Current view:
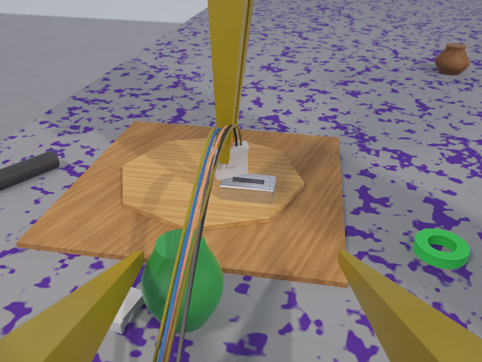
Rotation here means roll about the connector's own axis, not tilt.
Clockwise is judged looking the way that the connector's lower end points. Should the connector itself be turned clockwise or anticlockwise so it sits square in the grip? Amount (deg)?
clockwise, 25 degrees

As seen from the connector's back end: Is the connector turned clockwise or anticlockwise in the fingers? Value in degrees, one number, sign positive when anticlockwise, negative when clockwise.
25

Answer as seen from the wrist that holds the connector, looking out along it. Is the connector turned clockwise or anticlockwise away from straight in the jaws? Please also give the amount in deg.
anticlockwise, 25 degrees

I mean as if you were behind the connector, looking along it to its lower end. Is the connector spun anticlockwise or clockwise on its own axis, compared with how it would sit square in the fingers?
anticlockwise
